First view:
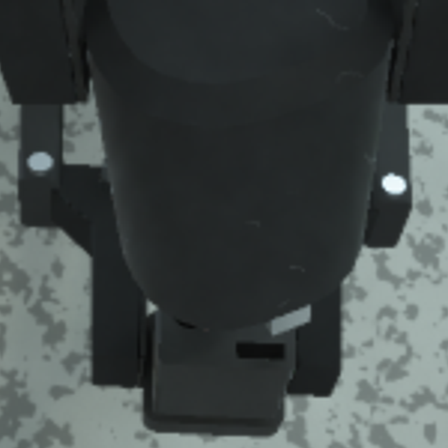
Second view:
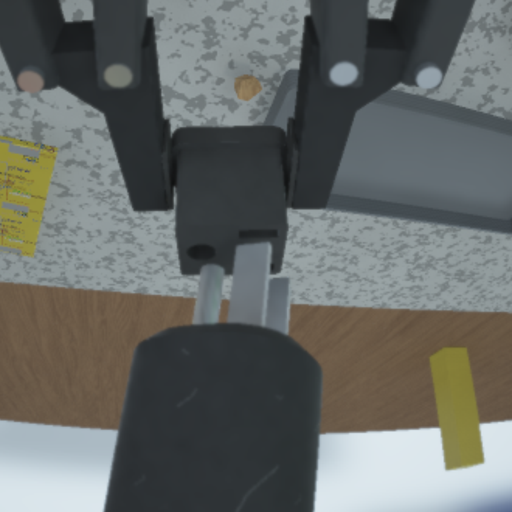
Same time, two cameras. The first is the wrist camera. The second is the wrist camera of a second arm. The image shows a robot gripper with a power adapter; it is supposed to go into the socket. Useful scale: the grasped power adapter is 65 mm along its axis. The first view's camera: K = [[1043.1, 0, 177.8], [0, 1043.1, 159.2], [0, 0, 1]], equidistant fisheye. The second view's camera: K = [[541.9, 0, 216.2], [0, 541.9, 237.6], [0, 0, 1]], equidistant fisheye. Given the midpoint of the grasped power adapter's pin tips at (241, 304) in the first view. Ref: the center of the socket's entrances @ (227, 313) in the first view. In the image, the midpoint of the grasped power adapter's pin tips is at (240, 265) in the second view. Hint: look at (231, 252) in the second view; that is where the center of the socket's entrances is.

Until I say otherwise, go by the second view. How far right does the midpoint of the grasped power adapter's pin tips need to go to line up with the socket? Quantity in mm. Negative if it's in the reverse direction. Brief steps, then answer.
Tip at (240, 265), socket at (231, 252)
Gap along the axis ≈ 3.1 mm
Pushed straight in, it lands at (240, 251)
Its miss has a component of 8.8 px right
Scale that way ≈ 5.05 px/mm
Offset = 8.8 / 5.05 = 1.7 mm
Answer: -1.7

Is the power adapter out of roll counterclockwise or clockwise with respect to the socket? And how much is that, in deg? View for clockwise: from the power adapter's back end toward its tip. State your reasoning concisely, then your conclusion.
Across its tip, its midline runs from (202, 269) to (280, 260)
Matched to the socket, that would run from (199, 261) to (282, 269)
So it's rolled about 23° counterclockwise
Answer: counterclockwise, 23°

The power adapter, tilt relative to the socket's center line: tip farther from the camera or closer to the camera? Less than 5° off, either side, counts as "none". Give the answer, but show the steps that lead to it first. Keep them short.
Tip at (240, 265)
30 mm back along its center line: (222, 414)
If it were straight, that would be at (245, 416)
The difference has a component of 0.7 px closer to the camera
At about 1.42 px/mm, that's 0.7 / 1.42 = 0.5 mm
Its back end leans asin(0.5 / 30) = 1° that way, so its tip points farther from the camera
Answer: none
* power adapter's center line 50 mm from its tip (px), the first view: (238, 86)
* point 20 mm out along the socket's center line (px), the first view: (244, 244)
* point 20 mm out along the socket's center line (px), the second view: (233, 346)
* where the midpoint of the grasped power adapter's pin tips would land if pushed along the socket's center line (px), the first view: (238, 314)
